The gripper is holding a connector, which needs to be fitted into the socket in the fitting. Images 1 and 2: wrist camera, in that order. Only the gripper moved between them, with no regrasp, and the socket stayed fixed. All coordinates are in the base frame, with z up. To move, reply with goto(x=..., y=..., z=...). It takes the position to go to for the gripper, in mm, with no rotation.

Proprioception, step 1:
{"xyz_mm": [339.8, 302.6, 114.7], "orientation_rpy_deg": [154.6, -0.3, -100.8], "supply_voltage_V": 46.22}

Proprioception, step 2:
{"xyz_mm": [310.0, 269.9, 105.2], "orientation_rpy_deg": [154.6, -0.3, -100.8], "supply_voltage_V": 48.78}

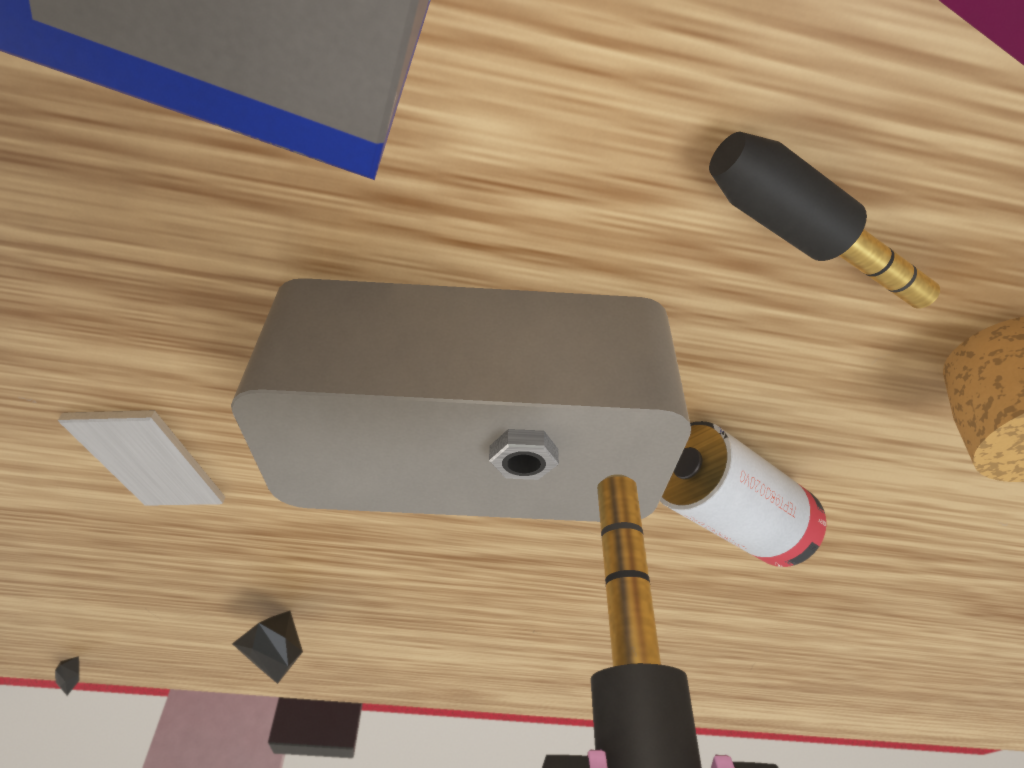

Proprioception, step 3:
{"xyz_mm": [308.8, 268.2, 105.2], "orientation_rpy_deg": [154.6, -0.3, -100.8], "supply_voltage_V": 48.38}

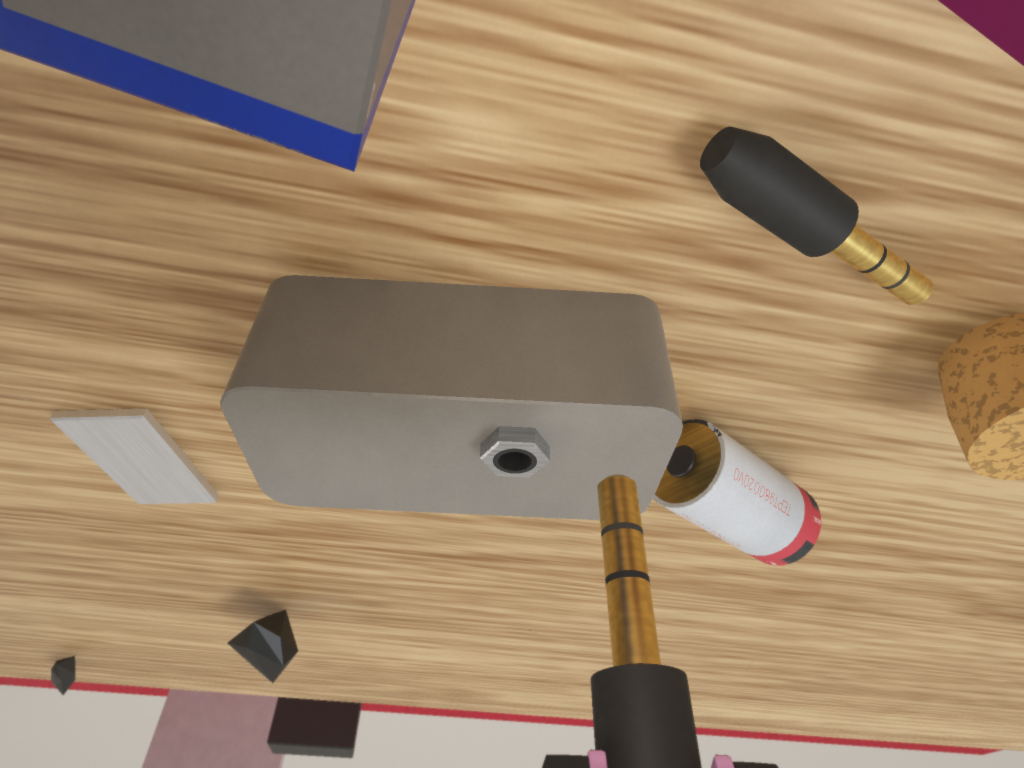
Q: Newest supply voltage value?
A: 48.38 V

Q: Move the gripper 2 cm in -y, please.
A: goto(x=308.8, y=248.2, z=105.2)
